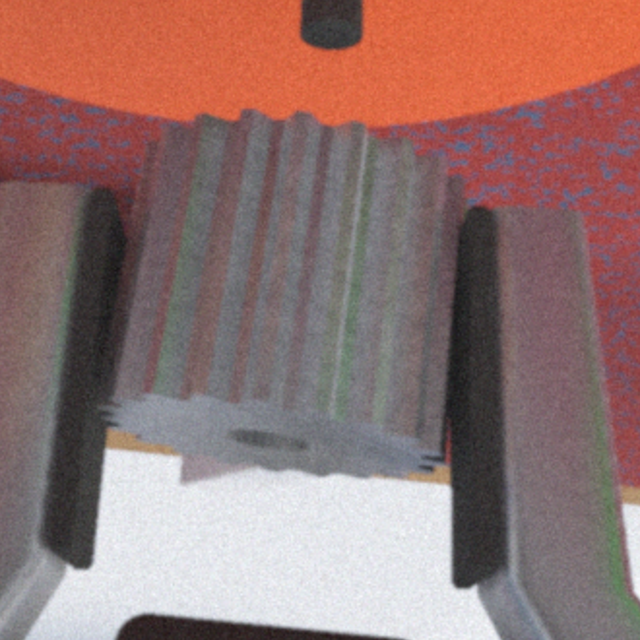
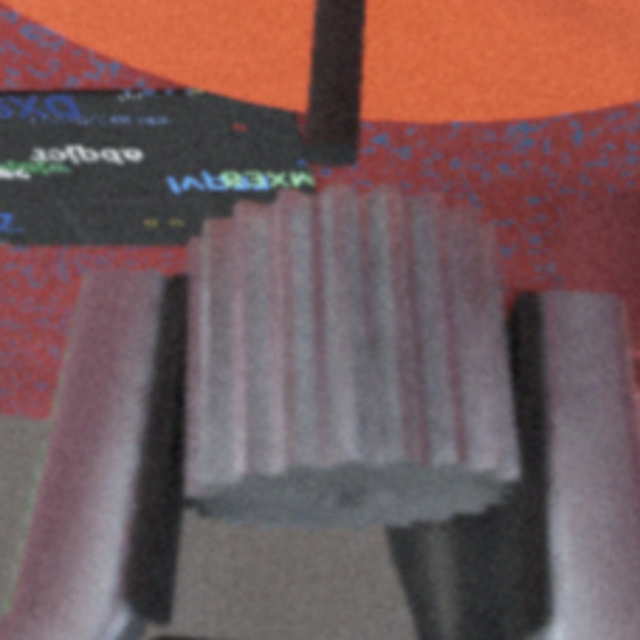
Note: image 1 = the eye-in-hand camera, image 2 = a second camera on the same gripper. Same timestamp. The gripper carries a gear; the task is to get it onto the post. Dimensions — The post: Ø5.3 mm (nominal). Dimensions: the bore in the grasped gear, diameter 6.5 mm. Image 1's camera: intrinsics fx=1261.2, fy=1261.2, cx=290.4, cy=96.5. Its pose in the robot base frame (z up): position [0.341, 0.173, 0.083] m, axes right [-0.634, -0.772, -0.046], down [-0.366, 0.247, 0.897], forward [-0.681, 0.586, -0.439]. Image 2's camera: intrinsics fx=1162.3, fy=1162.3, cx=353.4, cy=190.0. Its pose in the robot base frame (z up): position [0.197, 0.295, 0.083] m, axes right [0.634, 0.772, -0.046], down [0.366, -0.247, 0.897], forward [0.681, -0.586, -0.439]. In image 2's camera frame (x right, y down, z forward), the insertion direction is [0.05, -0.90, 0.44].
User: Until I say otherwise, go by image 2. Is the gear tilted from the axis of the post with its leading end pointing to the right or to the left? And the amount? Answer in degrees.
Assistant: left, 5.3 deg

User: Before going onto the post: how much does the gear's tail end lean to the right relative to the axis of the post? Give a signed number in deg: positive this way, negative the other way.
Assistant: 5.3

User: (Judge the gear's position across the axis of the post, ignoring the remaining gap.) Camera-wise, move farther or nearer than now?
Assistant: Farther

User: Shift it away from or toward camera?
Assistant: Away

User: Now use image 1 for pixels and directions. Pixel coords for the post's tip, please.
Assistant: (331, 35)

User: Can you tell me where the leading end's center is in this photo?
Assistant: (305, 180)

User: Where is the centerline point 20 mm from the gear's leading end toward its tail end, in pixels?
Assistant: (269, 425)

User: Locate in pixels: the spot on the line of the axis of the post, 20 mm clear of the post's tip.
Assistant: (322, 265)

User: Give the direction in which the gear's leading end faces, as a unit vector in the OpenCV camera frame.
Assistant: [0.14, -0.89, 0.43]

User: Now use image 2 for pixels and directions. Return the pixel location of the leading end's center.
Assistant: (342, 251)

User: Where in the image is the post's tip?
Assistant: (331, 155)

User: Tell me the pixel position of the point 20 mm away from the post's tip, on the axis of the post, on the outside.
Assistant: (318, 359)

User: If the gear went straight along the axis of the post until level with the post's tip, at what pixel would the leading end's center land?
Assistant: (348, 135)

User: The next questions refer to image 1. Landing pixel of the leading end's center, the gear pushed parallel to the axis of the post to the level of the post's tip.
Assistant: (310, 57)

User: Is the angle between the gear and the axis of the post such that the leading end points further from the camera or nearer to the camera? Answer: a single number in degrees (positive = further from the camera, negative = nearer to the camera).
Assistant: -0.1
